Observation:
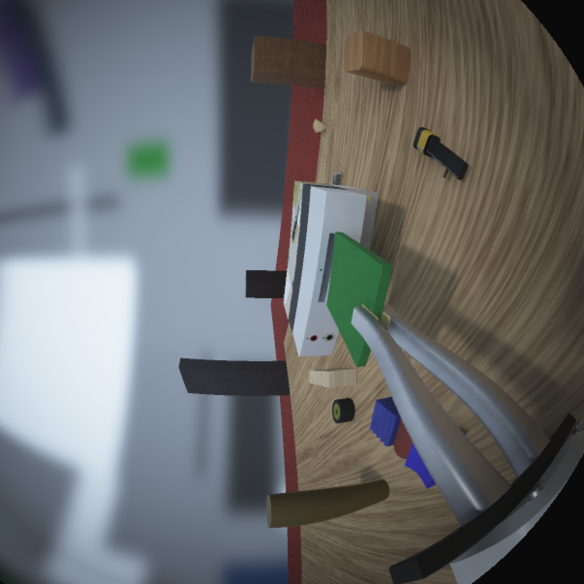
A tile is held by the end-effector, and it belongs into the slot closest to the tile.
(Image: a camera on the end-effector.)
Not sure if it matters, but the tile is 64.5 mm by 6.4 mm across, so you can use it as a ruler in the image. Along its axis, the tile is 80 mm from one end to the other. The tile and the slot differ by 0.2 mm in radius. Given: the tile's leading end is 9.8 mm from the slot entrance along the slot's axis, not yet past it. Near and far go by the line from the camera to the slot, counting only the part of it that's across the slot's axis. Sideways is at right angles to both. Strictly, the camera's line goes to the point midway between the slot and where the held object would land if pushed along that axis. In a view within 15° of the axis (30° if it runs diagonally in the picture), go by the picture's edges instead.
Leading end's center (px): (334, 270)
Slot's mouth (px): (328, 270)
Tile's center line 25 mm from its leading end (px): (344, 282)
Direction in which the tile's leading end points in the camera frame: [0.07, -0.35, 0.93]
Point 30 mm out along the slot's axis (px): (340, 286)
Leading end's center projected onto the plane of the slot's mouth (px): (330, 265)
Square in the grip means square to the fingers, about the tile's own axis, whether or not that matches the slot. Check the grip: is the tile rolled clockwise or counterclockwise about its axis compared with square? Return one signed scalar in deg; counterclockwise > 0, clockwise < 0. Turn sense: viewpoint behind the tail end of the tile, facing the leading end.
0
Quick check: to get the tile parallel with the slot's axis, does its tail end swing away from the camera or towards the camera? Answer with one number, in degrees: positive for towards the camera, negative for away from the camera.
-5
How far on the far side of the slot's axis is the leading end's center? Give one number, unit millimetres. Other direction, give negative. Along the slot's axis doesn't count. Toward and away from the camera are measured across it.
-2
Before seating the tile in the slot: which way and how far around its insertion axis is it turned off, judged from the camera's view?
counterclockwise 2°
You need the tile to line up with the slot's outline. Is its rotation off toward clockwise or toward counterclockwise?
It's off toward counterclockwise.
